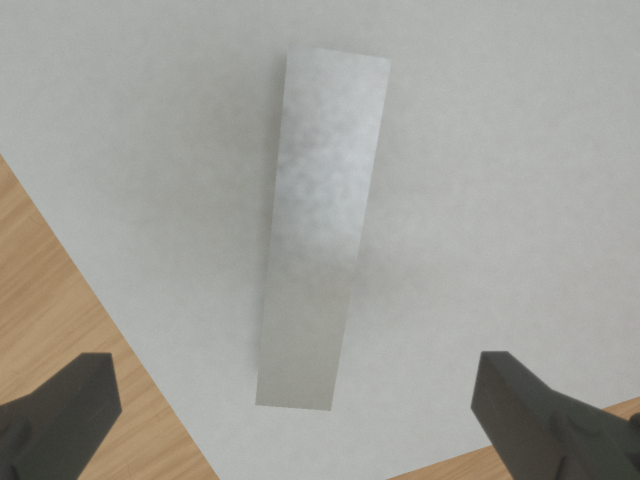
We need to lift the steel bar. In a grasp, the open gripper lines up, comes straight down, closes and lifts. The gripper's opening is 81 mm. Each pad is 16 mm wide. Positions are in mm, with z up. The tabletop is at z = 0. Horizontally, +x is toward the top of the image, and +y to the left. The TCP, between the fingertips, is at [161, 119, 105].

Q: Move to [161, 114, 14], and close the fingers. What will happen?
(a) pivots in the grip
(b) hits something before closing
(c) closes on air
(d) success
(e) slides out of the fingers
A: d
